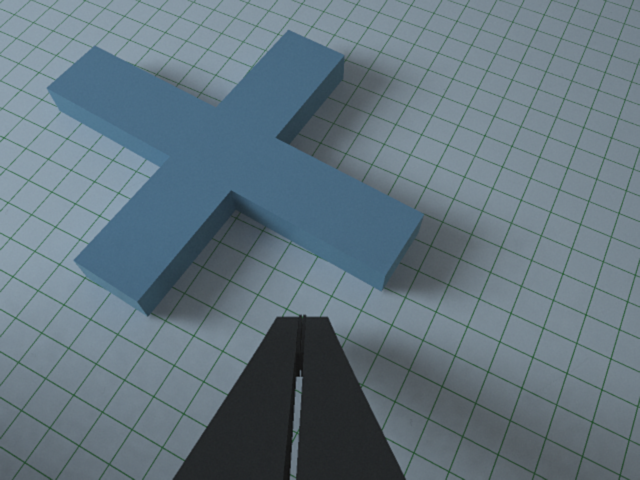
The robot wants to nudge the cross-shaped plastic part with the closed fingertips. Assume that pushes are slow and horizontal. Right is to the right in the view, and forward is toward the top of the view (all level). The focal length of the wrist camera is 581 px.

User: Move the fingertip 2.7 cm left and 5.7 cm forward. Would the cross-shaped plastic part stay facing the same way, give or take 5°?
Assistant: Yes.
